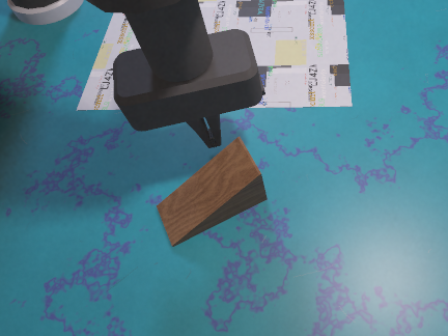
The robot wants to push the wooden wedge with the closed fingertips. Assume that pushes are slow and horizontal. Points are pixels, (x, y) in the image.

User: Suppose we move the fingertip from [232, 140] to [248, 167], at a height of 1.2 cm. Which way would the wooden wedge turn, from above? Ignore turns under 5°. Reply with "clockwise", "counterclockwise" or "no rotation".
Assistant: clockwise
